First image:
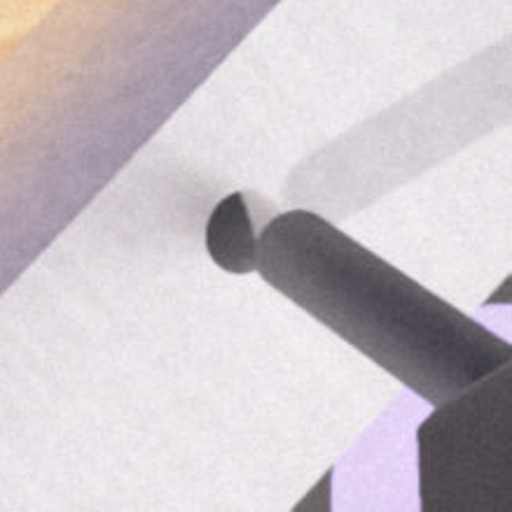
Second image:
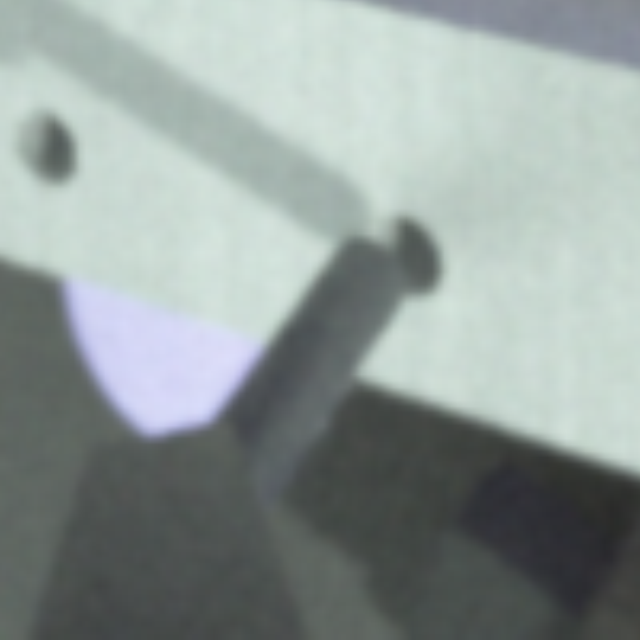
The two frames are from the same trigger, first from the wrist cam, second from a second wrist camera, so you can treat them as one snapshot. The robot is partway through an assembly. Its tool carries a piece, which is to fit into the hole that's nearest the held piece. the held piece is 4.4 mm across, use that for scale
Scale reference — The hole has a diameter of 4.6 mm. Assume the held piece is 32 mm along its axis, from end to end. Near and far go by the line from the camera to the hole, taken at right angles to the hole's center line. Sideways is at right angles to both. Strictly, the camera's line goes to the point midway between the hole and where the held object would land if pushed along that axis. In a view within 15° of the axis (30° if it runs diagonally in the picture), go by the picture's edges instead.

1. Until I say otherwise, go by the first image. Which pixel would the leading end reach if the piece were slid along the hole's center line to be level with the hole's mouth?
[256, 231]
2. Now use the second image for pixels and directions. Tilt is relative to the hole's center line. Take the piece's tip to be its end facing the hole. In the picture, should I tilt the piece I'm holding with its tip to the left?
No
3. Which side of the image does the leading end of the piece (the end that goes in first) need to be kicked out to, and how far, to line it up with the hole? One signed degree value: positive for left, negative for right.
-4°
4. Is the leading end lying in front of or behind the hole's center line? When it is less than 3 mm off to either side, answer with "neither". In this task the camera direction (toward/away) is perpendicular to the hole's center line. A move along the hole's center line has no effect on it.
neither
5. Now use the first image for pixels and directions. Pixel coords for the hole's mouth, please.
[244, 231]
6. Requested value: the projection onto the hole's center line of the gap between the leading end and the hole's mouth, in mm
3.1
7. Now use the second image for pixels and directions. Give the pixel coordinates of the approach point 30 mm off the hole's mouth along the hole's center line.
[92, 605]
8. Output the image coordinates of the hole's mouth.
[404, 256]
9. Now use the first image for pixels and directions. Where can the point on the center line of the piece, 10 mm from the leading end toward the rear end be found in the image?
[396, 322]
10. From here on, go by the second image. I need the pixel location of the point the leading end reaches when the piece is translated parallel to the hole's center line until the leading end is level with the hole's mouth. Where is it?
[397, 245]
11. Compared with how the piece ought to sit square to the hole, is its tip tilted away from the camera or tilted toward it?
Away from the camera
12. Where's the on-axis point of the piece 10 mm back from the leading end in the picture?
[297, 380]
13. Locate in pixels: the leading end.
[370, 274]
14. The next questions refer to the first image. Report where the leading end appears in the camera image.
[290, 247]
